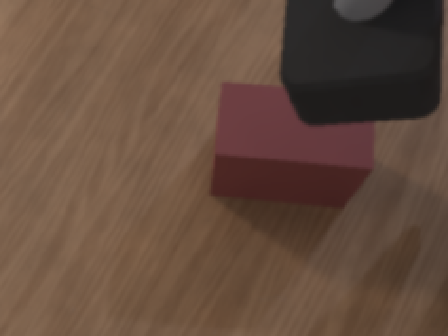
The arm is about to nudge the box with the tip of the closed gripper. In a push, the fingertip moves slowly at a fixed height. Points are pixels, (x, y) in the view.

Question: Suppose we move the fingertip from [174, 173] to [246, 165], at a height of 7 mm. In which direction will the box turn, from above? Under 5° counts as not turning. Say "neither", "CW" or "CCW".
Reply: neither
